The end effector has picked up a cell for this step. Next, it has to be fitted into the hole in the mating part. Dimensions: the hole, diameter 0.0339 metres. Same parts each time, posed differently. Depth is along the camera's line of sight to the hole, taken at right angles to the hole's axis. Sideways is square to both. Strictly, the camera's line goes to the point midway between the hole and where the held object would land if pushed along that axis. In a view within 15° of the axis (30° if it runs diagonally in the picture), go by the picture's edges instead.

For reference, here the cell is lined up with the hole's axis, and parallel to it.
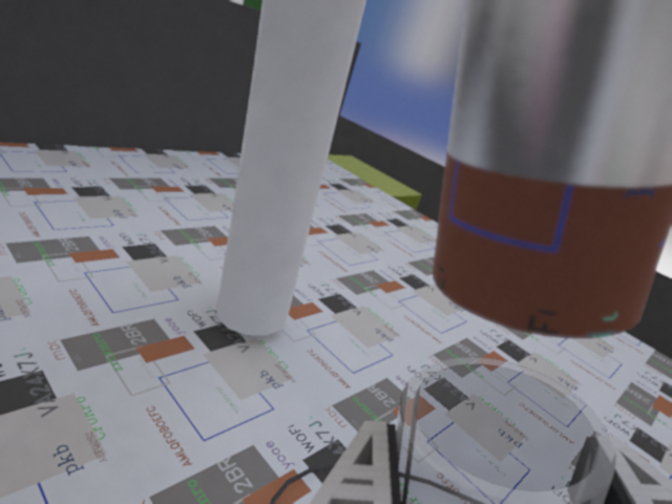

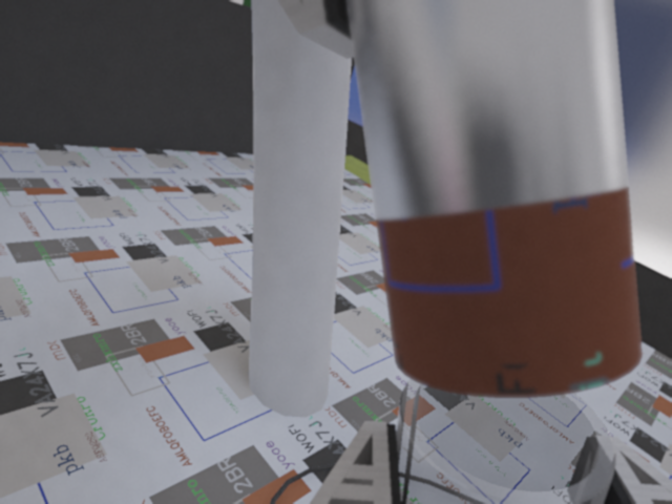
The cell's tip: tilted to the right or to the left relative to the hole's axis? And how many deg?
16 deg right

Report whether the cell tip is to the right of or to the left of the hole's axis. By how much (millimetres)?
1.1 mm left

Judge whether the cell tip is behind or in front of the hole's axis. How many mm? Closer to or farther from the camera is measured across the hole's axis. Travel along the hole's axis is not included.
16.0 mm in front

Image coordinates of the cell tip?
(508, 351)

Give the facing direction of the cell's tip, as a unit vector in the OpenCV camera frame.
[0.14, 0.99, 0.10]

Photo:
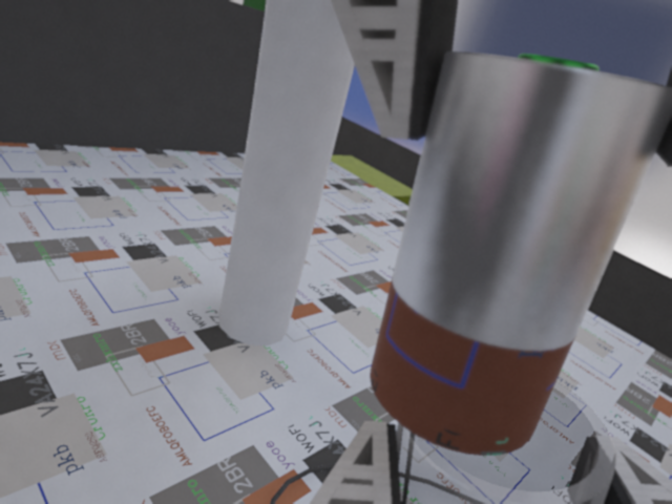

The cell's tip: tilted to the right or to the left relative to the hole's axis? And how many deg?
7 deg left

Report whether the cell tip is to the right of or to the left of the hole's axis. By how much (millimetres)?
10.3 mm left

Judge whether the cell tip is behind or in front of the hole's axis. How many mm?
0.4 mm behind

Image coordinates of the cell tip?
(450, 391)

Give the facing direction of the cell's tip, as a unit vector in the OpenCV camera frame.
[-0.17, 0.91, 0.39]

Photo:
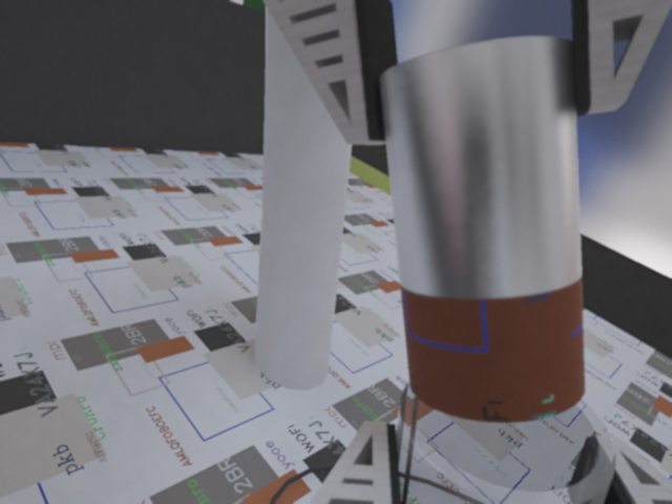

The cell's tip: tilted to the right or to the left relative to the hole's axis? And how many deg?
13 deg right

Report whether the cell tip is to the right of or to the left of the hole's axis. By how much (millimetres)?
3.0 mm left

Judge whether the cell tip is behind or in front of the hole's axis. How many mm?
4.2 mm behind

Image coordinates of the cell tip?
(492, 381)

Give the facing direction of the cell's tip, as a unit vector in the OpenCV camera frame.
[0.12, 0.98, 0.16]

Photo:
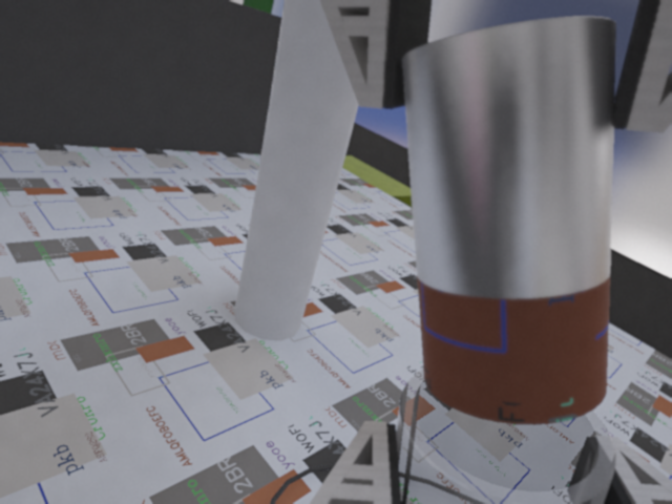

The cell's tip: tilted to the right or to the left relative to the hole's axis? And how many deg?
11 deg right

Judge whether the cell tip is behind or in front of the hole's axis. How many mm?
3.7 mm behind

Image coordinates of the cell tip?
(509, 377)

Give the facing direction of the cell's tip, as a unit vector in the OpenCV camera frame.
[0.10, 0.97, 0.22]

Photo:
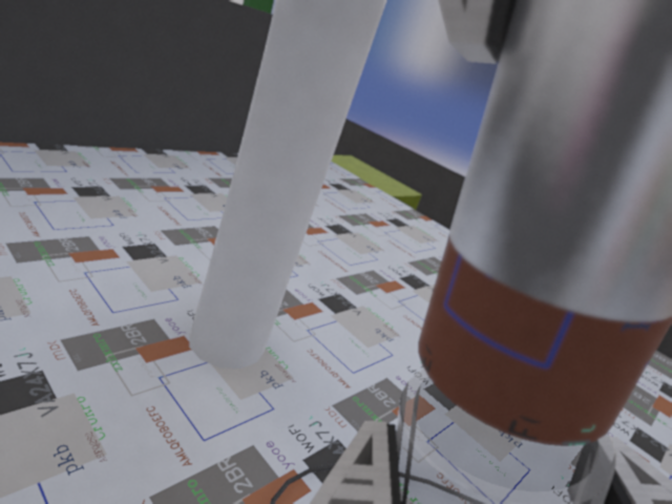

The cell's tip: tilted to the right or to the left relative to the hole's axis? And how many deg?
8 deg left

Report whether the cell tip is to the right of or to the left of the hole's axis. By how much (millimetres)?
0.1 mm left

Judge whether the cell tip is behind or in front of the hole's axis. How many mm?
5.2 mm in front

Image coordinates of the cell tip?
(511, 369)

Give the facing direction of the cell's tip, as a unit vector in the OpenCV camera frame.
[-0.16, 0.89, 0.43]

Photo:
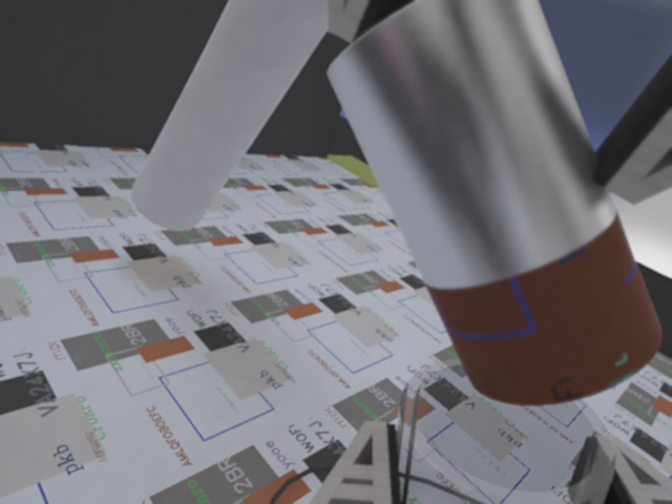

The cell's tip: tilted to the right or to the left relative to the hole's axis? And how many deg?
30 deg right

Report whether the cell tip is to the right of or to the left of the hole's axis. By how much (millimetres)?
6.4 mm right

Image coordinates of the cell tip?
(556, 349)

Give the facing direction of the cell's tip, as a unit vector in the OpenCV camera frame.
[0.44, 0.89, 0.16]

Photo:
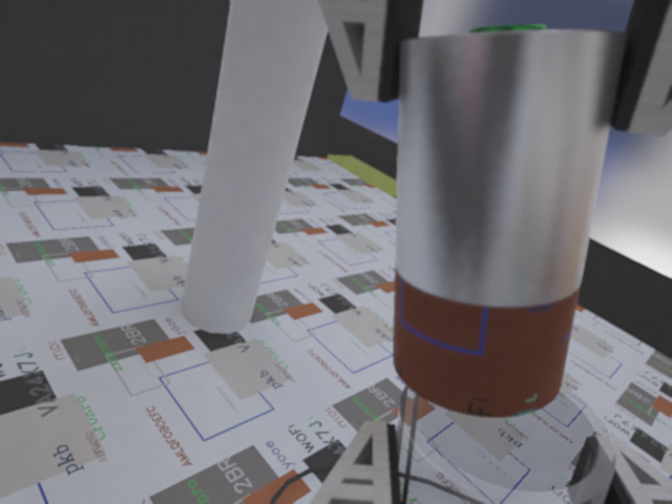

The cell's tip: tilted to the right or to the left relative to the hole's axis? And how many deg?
3 deg right

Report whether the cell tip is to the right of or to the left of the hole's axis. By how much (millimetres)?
7.1 mm left

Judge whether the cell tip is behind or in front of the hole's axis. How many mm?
5.9 mm behind

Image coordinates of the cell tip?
(473, 363)

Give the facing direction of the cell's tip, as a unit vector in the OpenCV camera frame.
[0.02, 0.93, 0.36]
